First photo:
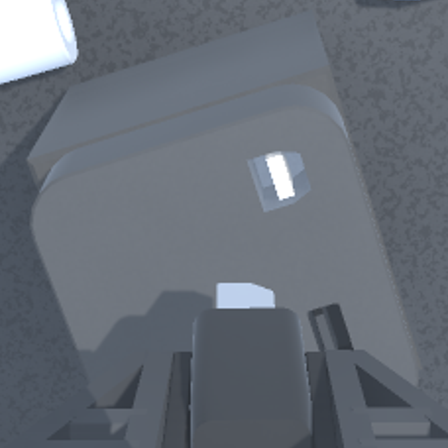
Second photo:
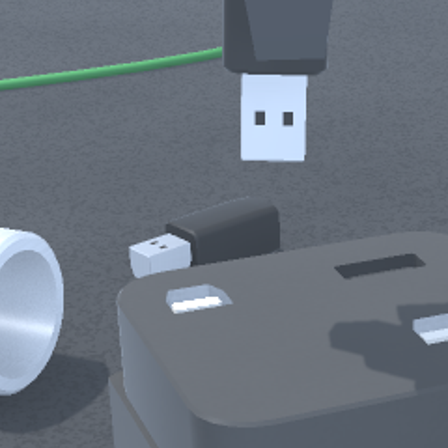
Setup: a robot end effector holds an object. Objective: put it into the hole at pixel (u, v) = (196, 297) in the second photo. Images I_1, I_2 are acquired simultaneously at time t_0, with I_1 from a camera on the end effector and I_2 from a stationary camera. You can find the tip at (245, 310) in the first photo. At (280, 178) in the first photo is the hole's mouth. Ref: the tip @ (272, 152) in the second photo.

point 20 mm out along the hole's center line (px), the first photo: (284, 223)
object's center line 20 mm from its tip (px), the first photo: (248, 386)
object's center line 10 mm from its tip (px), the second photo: (273, 77)
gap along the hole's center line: 22.4 mm
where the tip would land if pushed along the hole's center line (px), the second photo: (278, 309)
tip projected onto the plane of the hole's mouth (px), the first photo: (245, 251)
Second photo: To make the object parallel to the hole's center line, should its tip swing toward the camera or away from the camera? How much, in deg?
away, 1°
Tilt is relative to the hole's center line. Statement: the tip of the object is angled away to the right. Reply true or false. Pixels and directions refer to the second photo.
false
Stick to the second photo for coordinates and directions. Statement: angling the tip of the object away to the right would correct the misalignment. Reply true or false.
true
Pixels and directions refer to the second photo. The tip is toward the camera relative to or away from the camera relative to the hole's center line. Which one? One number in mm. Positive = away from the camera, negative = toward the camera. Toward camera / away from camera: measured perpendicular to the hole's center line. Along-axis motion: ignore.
-5.3
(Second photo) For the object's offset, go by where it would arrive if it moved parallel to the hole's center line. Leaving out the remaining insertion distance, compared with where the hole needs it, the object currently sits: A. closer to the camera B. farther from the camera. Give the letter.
A
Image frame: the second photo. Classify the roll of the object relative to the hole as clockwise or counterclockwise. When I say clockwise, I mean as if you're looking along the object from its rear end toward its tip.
clockwise
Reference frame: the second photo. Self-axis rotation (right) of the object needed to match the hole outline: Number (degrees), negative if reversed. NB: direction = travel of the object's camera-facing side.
17
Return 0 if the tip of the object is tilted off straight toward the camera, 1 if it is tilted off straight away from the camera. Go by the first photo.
0
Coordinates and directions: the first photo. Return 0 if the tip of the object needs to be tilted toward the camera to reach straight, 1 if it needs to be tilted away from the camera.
1
